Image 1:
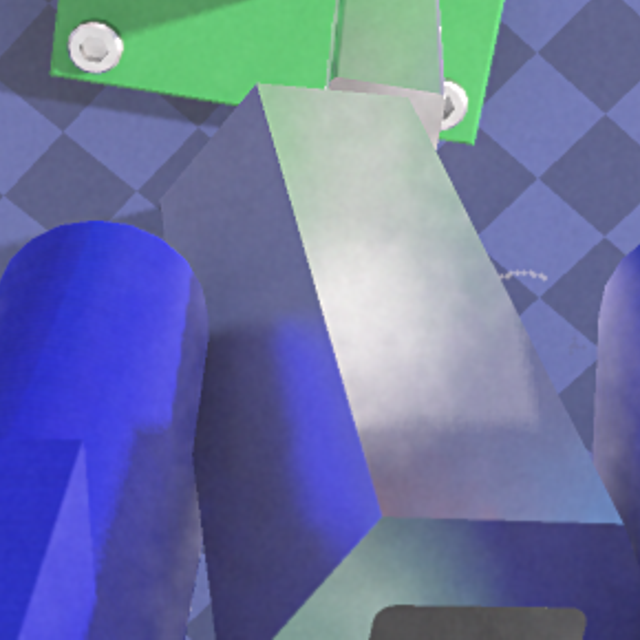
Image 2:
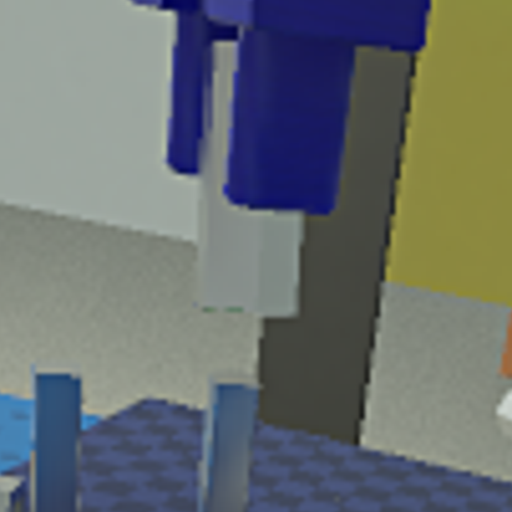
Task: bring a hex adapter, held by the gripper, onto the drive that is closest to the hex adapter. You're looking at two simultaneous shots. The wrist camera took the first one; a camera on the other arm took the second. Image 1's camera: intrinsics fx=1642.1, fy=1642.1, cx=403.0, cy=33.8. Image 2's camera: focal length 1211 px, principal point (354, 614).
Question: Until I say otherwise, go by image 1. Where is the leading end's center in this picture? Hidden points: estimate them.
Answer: (311, 209)
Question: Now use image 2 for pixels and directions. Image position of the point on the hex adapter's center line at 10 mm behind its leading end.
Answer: (247, 260)
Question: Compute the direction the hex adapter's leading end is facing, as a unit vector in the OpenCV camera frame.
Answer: [-0.08, 0.96, 0.27]
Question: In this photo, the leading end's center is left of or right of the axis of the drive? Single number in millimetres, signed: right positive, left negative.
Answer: 1
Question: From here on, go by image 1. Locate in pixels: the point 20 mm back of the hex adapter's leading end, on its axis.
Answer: (357, 355)
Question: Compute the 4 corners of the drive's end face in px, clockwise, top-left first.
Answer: (331, 75), (447, 95), (426, 200), (312, 182)
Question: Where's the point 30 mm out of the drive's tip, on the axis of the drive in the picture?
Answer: (372, 322)
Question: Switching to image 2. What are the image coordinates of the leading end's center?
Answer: (244, 310)
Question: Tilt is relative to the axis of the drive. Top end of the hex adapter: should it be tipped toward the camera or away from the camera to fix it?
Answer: toward
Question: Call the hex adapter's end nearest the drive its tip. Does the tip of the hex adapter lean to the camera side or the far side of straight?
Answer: It leans to the camera side, by 11°.
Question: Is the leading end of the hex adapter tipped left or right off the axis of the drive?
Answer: Right
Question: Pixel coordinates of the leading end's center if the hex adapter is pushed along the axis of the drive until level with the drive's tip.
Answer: (237, 384)
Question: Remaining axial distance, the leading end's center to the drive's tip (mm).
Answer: 16 mm
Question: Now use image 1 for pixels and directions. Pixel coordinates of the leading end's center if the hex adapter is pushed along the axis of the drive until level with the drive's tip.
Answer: (321, 126)
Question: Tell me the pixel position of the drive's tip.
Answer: (379, 139)
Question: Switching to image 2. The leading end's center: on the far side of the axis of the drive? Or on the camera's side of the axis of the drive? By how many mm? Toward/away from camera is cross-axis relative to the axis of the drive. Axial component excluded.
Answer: 5 mm to the camera's side
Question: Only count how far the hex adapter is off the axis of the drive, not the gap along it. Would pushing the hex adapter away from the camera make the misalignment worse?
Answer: No
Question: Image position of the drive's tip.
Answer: (234, 378)
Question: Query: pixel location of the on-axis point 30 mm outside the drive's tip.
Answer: (248, 234)
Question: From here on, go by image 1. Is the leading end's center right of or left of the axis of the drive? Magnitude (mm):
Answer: 5 mm left
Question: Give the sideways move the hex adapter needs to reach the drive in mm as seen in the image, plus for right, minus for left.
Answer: +5 mm
